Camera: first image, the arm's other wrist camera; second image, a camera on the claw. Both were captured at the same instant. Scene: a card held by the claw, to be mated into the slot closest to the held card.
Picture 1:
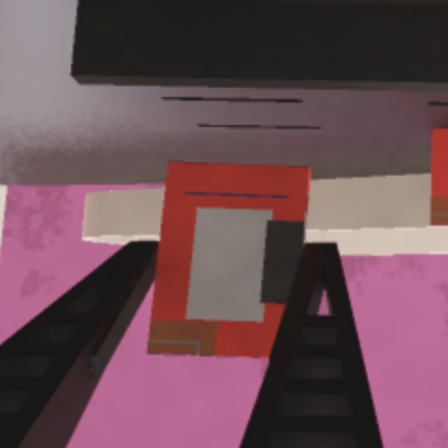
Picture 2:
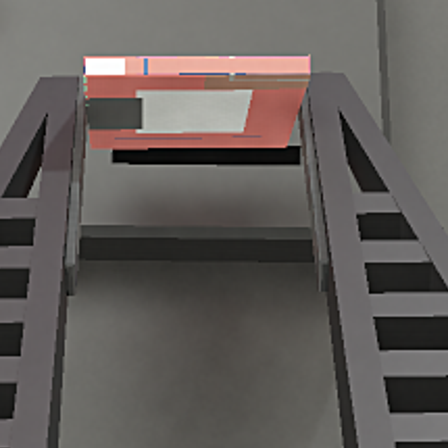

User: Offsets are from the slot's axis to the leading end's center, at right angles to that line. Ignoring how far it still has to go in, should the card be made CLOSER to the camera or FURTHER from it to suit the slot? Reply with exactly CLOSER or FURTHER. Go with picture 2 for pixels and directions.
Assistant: FURTHER
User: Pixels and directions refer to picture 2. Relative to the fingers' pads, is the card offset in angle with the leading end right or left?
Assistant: Left
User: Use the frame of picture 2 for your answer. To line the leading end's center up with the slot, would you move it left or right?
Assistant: Right
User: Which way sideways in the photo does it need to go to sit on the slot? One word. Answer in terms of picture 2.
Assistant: right
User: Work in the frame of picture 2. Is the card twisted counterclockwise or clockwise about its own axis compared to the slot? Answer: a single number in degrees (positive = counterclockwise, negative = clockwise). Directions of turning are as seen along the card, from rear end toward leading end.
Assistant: 1
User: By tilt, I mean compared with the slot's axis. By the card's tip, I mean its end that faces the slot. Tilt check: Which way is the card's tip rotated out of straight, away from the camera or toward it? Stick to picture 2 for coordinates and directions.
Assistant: The tip is rotated 2° away from the camera.
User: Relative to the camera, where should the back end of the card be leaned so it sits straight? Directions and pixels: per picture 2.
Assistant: Away from the camera
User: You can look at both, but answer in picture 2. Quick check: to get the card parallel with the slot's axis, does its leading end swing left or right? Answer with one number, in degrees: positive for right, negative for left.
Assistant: 1
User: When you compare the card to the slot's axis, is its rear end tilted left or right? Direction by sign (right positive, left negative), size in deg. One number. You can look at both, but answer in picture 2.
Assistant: 1
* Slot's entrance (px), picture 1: (232,99)
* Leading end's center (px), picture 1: (240,164)
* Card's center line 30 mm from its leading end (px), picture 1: (223,344)
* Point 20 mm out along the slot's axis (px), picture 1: (224,213)
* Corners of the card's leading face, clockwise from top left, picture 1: (168,161), (309,166), (311,168), (171,163)
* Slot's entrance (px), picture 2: (206,155)
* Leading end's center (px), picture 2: (188,140)
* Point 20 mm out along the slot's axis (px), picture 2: (209,108)
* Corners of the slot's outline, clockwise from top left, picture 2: (112,143), (301,146), (301,166), (111,163)
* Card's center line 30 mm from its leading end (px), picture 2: (196,70)
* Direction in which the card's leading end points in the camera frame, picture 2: [-0.02, 0.42, 0.91]
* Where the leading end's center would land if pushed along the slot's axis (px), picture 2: (188,165)
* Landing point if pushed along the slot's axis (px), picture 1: (244,98)
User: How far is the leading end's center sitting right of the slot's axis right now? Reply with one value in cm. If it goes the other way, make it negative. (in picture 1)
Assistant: 0.20
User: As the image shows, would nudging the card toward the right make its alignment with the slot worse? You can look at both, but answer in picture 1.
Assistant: Yes
